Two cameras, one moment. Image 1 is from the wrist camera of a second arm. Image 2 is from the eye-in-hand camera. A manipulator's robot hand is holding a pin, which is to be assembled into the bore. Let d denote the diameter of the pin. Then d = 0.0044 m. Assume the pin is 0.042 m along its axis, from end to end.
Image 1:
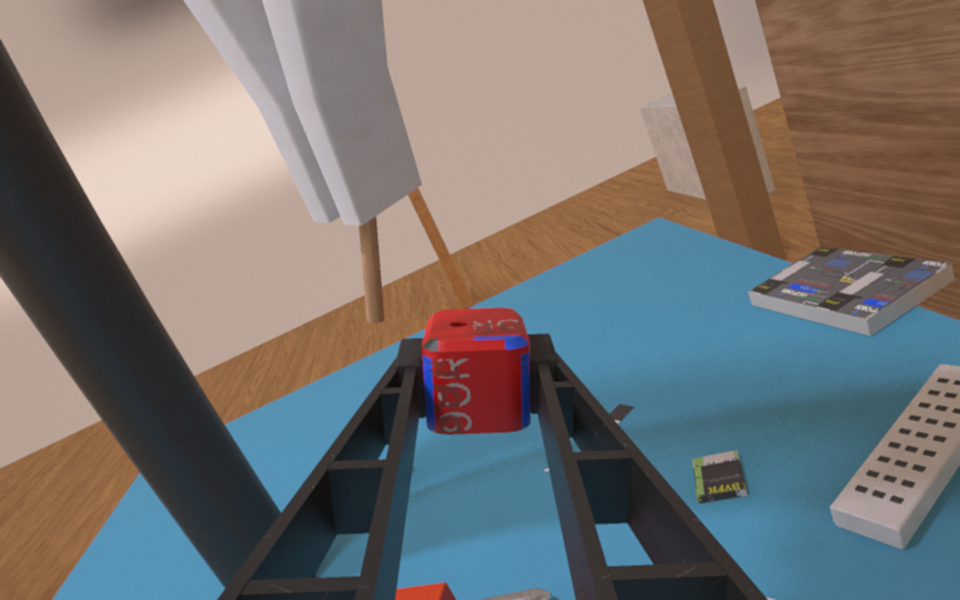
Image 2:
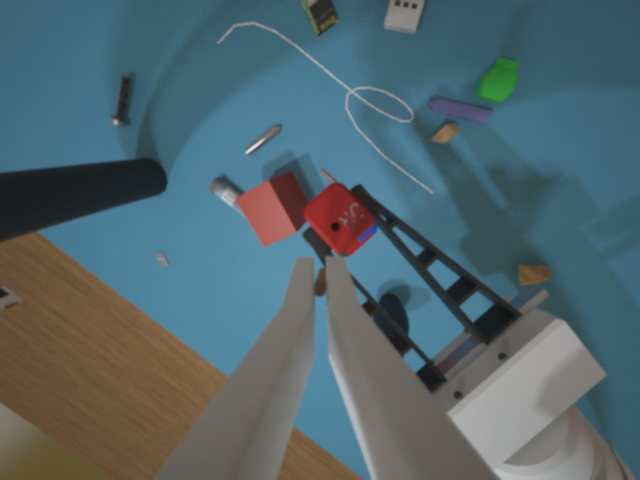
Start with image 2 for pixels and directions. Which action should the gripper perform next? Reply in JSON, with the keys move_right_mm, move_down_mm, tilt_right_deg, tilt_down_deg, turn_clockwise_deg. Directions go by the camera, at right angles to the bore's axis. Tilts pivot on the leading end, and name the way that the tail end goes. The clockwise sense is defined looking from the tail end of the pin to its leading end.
{"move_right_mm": 6.6, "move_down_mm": -22.6, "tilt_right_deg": 2, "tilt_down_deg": 1, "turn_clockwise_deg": 0}

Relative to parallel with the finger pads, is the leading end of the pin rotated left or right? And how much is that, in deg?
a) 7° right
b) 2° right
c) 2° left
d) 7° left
b

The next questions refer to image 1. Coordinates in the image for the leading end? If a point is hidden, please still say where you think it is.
[375, 321]

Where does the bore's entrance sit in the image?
[458, 324]

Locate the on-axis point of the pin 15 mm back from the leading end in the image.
[370, 261]

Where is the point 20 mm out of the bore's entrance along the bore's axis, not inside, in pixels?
[455, 250]

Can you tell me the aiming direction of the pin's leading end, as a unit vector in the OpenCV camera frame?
[0.05, 0.98, 0.19]

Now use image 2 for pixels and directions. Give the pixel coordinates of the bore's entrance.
[335, 226]

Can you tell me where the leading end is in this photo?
[322, 271]

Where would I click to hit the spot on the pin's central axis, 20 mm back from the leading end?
[321, 278]

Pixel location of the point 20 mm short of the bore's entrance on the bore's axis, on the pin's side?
[338, 226]

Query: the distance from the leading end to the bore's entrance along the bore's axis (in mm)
5 mm

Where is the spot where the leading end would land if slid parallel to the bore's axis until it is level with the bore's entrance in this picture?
[322, 270]

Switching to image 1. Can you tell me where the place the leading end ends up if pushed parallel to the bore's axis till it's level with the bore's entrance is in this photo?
[377, 340]

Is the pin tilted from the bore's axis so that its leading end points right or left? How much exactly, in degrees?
right, 1°
